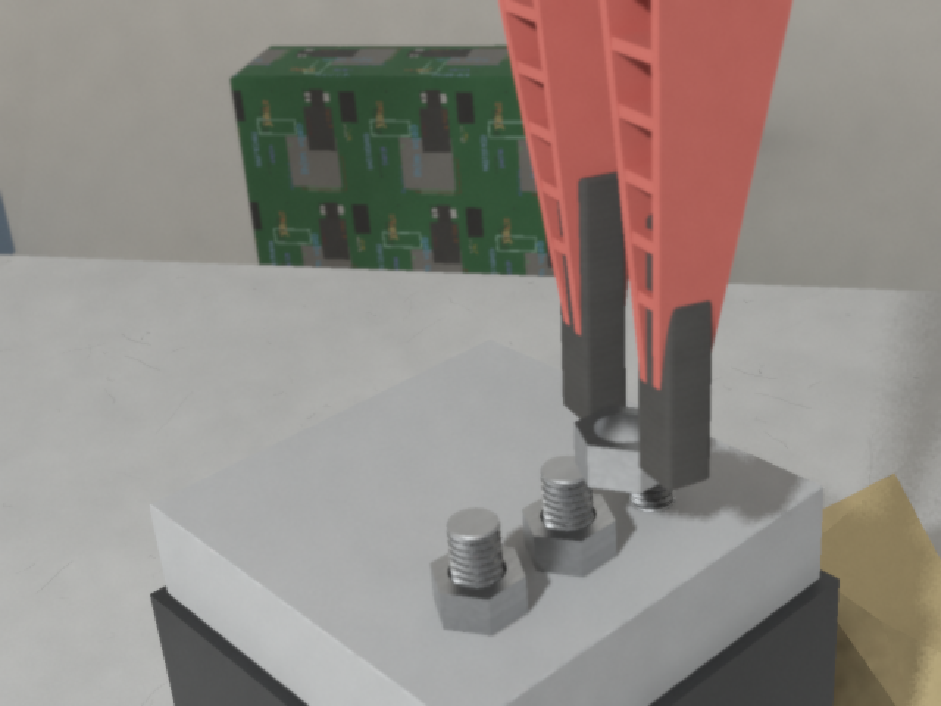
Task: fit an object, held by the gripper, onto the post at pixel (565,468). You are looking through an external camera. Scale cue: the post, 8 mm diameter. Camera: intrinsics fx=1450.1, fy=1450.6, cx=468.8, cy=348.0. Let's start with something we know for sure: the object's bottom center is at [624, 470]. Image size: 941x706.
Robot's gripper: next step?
Swing the object's top 4 degrees to the near side, pivoting on its bottom. Shift the object 8.6 mm left and 9.6 mm to the far side. Then slide it straight on.
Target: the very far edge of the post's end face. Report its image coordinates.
[565, 454]
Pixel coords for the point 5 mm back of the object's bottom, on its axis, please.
[624, 439]
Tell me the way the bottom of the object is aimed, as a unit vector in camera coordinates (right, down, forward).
[0.05, 0.91, 0.41]
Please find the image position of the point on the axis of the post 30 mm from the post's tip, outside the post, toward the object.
[555, 289]
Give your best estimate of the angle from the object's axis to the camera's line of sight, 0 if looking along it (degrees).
61 degrees
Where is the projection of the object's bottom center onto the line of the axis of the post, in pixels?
[564, 437]
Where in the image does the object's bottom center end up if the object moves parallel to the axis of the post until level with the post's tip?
[625, 502]
